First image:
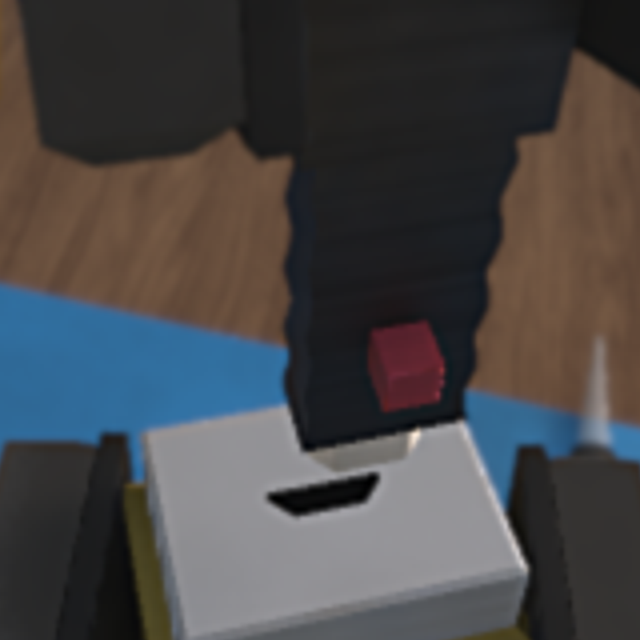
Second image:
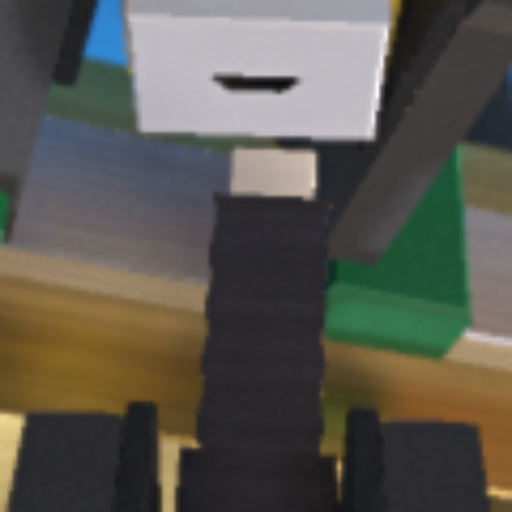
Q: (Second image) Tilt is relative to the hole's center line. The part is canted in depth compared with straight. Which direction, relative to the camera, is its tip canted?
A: Toward the camera
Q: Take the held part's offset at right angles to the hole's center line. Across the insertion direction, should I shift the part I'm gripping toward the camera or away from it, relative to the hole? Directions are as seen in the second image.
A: I should shift it toward the camera.
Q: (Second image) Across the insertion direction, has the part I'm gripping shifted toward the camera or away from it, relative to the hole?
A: It has shifted away from the camera.
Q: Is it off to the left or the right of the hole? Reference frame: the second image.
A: right
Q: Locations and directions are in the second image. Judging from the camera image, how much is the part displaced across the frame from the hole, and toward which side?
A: 1.7 mm toward the right
